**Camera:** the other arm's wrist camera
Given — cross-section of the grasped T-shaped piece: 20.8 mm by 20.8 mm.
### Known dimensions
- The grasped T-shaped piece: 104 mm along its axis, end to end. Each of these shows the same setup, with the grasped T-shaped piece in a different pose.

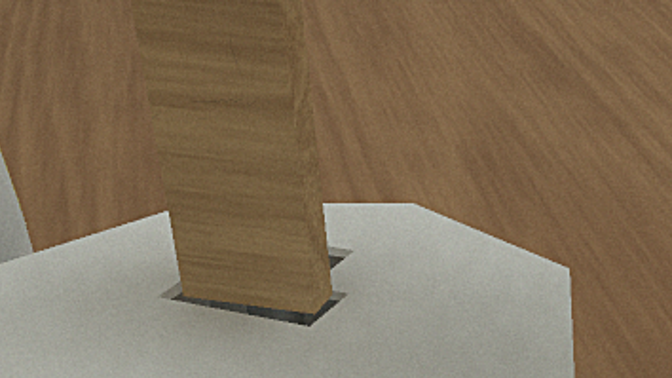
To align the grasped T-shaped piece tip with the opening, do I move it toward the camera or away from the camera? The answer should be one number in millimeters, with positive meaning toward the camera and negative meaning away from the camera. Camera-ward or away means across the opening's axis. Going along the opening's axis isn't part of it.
-0.3
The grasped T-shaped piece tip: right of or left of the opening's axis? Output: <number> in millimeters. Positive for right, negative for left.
0.0
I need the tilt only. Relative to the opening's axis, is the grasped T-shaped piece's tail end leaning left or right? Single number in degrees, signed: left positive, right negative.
-1
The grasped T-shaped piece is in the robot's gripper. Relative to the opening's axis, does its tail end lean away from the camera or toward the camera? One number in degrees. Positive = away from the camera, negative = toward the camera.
0
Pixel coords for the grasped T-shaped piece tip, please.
(278, 275)

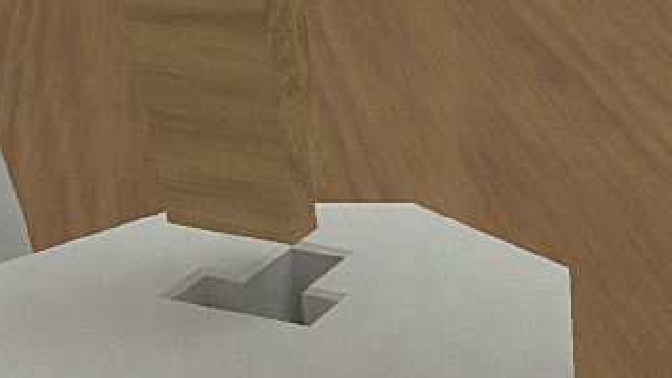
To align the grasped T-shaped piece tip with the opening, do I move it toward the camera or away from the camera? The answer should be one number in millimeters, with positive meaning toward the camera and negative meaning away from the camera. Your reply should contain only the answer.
0.0
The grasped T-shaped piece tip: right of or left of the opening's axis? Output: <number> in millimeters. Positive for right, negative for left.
0.0
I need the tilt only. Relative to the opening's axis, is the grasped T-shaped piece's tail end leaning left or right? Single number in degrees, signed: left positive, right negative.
0
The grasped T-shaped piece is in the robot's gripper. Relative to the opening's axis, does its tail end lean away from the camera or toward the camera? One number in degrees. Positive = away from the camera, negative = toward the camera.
0
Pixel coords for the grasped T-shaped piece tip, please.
(268, 208)

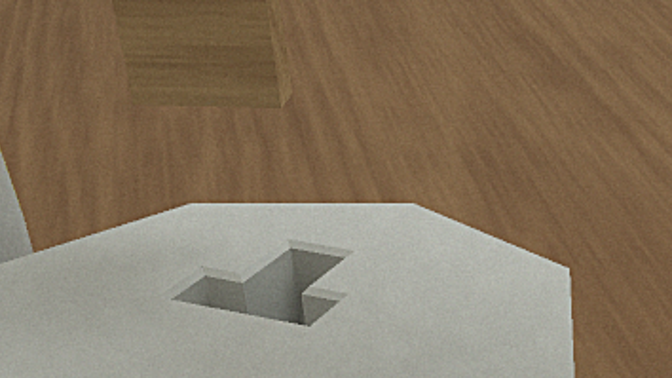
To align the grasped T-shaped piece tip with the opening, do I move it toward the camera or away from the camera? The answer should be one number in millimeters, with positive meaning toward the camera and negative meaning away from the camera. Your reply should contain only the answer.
8.1
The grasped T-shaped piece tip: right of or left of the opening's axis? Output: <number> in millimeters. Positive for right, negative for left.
-3.3
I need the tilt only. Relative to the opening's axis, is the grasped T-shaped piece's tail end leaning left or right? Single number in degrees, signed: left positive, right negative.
1
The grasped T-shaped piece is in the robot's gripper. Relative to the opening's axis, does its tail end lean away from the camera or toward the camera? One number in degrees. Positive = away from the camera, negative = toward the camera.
0
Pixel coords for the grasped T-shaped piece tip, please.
(227, 82)

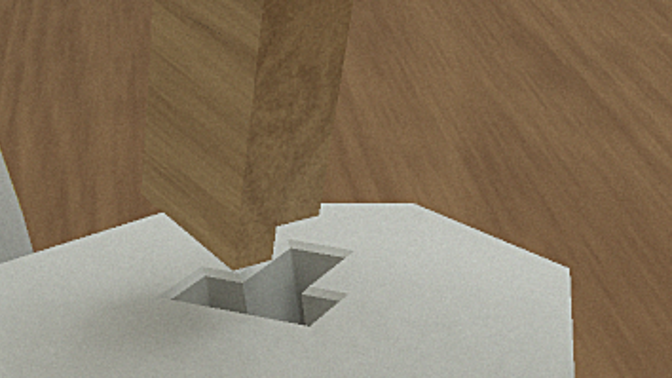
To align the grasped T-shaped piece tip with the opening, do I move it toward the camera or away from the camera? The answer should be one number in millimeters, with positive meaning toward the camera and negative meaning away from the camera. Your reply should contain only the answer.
-4.9
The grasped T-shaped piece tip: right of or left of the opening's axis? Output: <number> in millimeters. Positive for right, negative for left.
-3.3
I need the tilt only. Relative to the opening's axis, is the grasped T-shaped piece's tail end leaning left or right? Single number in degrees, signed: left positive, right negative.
-13
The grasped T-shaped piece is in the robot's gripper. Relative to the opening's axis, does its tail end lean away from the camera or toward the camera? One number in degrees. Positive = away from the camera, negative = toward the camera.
-10
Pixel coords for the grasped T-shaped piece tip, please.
(246, 216)

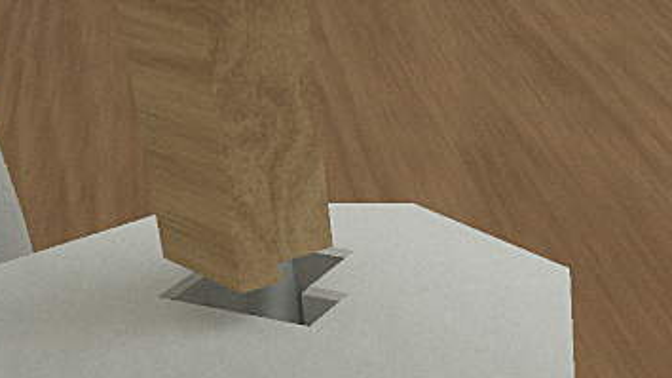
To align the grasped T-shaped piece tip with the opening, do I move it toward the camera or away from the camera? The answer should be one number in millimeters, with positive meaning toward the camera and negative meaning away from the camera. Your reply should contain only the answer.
-2.0
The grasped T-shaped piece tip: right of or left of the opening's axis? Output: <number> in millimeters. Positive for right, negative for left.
-2.0
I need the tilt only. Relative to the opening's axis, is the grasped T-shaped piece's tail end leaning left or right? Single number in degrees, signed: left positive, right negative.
0
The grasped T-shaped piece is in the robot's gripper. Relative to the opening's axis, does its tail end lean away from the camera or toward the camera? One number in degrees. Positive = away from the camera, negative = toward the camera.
4
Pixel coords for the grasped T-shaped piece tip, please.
(261, 257)

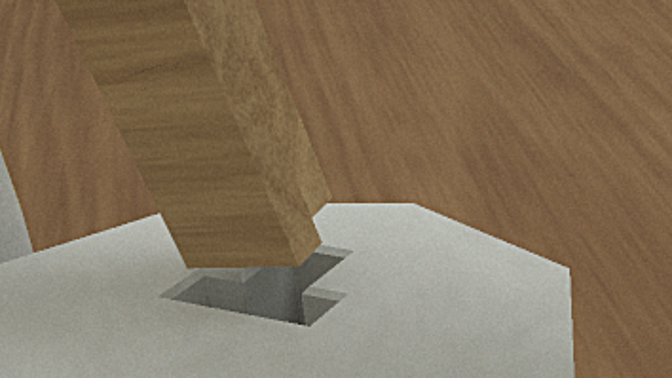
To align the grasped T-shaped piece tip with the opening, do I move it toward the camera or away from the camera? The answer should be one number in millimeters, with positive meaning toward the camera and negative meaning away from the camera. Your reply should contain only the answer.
1.6
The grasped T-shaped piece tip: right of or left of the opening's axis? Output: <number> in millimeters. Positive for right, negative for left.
1.0
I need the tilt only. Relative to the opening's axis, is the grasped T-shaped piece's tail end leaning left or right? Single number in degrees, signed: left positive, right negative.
15
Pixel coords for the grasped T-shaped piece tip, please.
(278, 231)

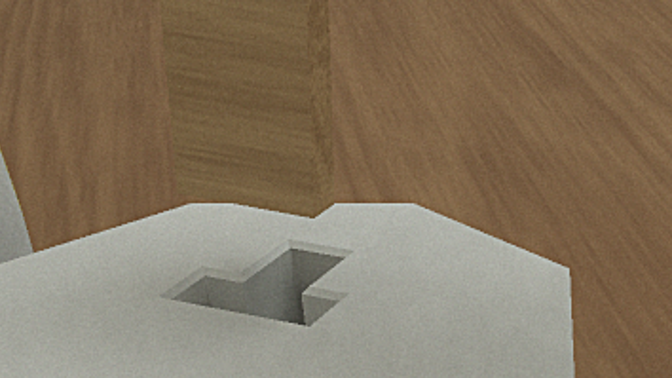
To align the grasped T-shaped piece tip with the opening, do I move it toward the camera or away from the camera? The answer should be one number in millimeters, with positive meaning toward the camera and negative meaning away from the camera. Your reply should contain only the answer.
-2.0
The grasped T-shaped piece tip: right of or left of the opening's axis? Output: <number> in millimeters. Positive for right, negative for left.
2.0
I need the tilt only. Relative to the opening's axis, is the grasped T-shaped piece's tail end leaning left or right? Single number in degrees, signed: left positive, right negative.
-5
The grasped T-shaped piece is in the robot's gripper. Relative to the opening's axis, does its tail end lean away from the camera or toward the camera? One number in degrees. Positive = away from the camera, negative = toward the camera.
2
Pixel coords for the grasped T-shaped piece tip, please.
(279, 184)

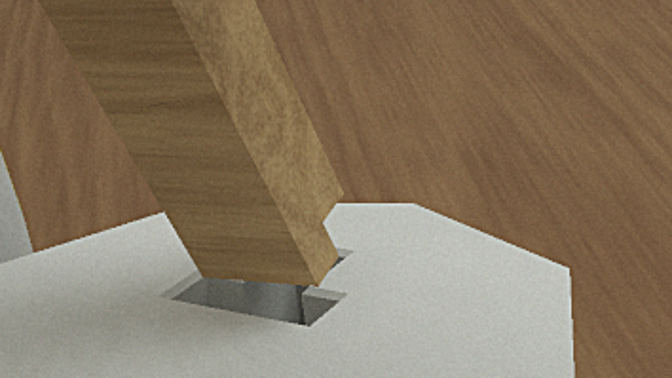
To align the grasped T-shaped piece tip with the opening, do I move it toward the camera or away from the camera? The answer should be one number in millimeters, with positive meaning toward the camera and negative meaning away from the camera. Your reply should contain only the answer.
-1.1
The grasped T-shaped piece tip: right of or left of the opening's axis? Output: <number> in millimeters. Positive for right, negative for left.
2.9
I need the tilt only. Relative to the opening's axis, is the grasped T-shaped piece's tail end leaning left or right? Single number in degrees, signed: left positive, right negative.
17
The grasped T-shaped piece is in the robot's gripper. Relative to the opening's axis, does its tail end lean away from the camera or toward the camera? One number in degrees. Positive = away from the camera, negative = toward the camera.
-11
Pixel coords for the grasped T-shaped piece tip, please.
(292, 235)
